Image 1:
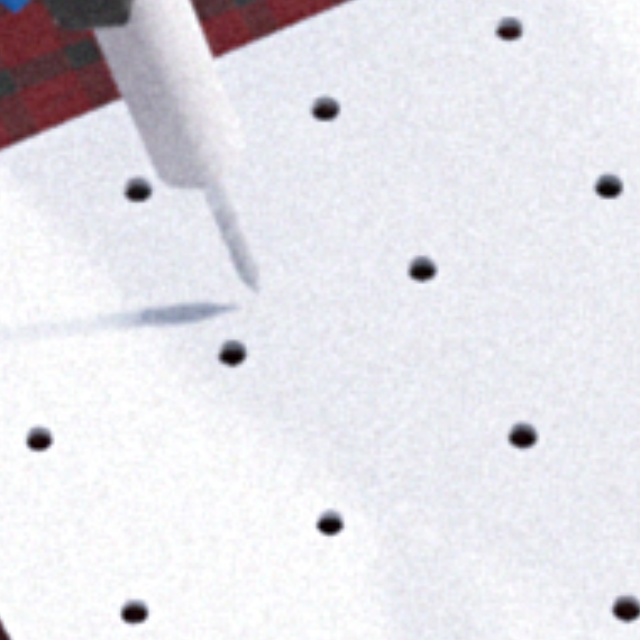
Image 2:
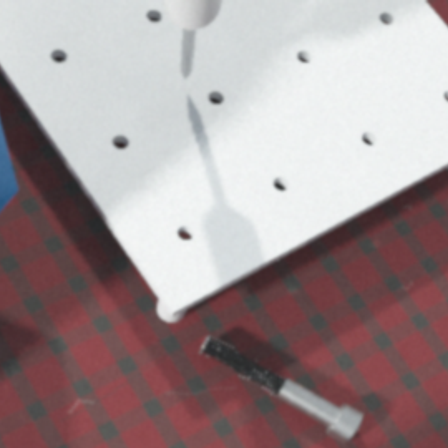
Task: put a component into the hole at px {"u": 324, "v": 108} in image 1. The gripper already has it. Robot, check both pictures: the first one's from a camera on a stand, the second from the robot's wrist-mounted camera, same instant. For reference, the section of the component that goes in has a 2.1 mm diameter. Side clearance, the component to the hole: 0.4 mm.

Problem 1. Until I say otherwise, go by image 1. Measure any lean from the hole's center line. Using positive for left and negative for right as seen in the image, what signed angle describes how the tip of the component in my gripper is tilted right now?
-14°
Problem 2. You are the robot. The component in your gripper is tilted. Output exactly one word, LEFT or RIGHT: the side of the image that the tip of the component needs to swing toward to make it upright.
LEFT
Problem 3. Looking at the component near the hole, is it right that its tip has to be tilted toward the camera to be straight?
No
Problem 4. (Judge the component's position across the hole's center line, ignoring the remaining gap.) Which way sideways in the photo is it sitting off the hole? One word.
left
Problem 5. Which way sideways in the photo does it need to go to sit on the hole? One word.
right
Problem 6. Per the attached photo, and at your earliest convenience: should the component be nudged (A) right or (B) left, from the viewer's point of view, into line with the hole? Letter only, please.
A
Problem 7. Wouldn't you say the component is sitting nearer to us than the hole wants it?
Yes
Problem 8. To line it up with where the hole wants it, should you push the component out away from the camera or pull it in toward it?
Push out
